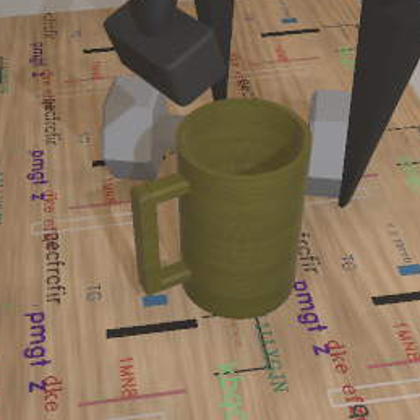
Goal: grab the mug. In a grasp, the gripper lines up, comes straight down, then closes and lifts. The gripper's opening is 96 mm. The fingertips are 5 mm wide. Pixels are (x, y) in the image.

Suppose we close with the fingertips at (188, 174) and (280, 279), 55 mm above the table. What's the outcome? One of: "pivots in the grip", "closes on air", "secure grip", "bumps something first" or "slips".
secure grip
